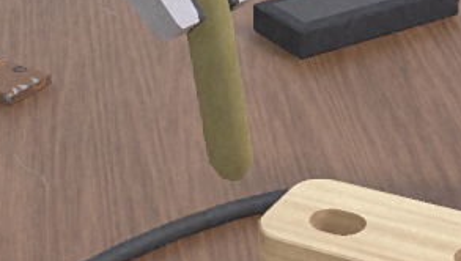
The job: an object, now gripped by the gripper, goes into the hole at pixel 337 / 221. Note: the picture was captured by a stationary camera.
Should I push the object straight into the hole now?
No. Swing the object's back end 6° right and 5° to the far side, pivoting on its lower end. Move the object 2.20 cm right and 1.21 cm to the near side. Then slide it straight in.

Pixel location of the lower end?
(232, 174)

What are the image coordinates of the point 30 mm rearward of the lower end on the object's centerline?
(213, 54)

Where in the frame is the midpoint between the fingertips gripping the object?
(212, 17)

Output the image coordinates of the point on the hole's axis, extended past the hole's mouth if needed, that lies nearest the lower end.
(337, 201)

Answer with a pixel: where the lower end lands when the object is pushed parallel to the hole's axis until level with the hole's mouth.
(233, 194)

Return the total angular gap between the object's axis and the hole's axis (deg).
8°
